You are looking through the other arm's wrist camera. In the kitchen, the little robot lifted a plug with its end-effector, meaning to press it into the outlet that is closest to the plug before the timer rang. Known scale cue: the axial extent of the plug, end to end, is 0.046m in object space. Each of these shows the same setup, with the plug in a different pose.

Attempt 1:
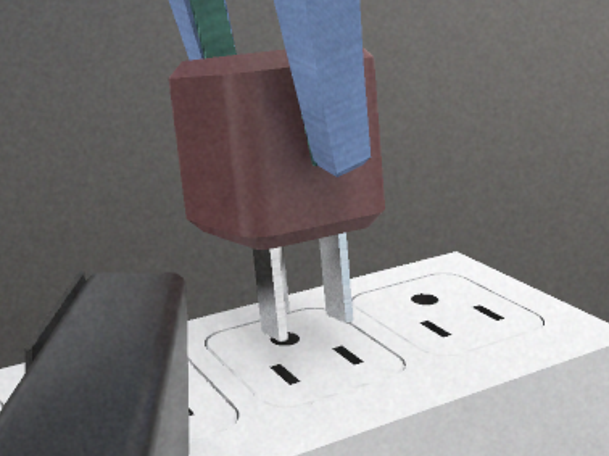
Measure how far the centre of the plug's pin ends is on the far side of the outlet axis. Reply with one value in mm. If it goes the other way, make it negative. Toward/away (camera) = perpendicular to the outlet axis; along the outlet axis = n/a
-0.8

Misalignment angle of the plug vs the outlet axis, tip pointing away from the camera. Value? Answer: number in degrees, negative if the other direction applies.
-8.6

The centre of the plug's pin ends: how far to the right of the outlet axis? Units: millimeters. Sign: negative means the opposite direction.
-1.4
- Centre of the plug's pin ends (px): (292, 321)
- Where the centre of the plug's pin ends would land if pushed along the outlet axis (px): (293, 354)
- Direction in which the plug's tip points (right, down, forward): [0.11, 0.97, 0.22]

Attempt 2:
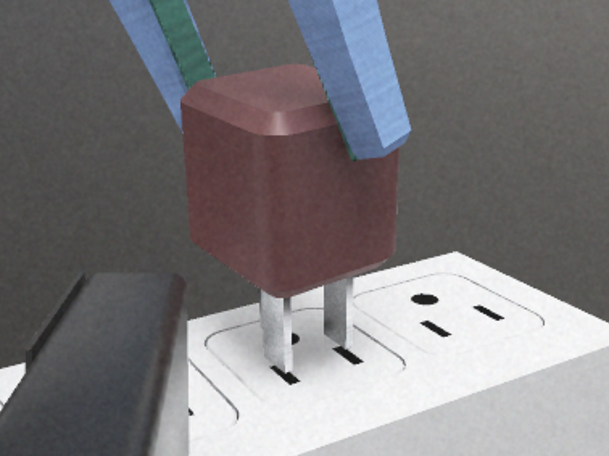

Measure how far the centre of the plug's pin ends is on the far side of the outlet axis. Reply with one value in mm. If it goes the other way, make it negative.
0.8

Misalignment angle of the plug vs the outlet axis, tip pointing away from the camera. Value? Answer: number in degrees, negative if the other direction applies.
3.1

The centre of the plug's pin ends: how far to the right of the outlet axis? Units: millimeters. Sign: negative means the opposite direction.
-1.7
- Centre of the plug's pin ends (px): (291, 341)
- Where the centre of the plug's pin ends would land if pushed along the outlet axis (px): (291, 350)
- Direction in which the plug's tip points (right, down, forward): [0.04, 0.91, 0.42]
